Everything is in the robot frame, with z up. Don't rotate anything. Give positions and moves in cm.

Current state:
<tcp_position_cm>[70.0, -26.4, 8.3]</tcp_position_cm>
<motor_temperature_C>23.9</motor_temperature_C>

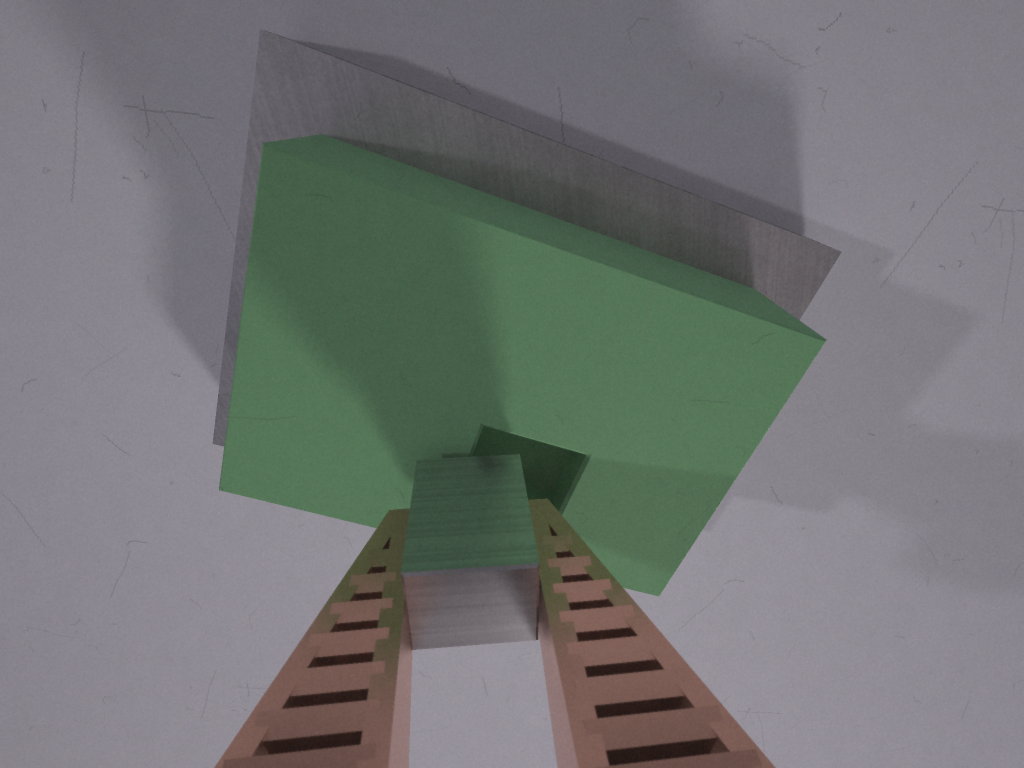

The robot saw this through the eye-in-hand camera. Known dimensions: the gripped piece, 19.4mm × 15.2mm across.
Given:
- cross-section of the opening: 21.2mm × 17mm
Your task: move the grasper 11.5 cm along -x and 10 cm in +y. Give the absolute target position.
[58.5, -16.4, 8.3]
